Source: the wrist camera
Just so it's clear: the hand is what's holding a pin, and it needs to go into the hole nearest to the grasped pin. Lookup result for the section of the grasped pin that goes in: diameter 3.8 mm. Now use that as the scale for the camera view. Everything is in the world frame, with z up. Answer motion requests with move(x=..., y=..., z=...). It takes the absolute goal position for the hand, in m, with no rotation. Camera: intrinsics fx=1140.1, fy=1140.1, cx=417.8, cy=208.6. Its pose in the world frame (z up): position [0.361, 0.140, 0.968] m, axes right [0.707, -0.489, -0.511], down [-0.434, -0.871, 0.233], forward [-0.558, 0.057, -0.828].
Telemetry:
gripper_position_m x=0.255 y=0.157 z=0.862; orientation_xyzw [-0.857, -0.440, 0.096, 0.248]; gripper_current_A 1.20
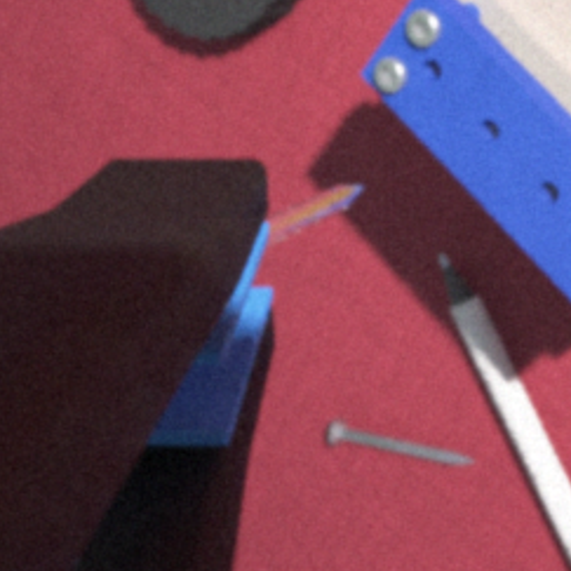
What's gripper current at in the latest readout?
1.20 A

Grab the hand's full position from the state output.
x=0.255 y=0.157 z=0.862
